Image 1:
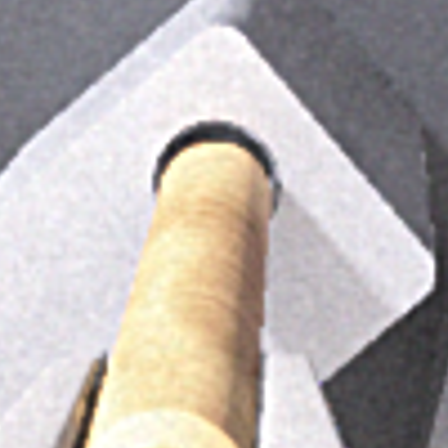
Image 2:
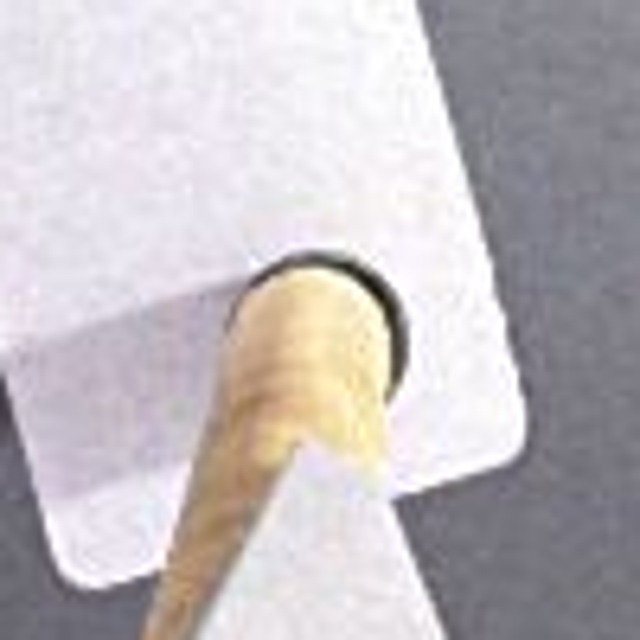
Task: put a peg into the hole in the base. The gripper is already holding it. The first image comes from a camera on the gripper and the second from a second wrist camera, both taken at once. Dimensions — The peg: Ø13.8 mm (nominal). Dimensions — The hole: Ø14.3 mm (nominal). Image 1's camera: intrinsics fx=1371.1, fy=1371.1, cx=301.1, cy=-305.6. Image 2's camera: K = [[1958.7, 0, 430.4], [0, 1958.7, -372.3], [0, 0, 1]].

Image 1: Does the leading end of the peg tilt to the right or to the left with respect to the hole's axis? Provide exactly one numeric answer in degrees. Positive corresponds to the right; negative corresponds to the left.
-3
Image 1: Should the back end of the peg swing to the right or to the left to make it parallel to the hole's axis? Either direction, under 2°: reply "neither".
Left
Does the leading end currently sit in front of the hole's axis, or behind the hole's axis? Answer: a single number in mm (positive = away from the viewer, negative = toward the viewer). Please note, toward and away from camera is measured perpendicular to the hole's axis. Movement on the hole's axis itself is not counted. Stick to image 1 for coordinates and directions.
1
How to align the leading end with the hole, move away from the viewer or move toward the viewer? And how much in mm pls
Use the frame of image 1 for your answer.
1 mm toward
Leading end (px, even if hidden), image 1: [216, 192]
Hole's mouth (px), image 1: [216, 184]
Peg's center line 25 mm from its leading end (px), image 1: [201, 277]
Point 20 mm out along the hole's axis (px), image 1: [195, 246]
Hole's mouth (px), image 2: [318, 342]
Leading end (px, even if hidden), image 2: [309, 340]
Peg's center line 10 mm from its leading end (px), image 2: [302, 383]
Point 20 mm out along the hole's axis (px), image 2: [313, 423]
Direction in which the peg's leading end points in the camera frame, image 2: [0.00, 0.00, 1.00]
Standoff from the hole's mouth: 0 mm
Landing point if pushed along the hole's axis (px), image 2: [309, 338]
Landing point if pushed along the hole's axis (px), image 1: [216, 191]
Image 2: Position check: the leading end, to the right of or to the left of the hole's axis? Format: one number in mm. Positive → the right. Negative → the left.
-1
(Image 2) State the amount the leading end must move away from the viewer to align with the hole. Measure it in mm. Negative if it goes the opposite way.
0
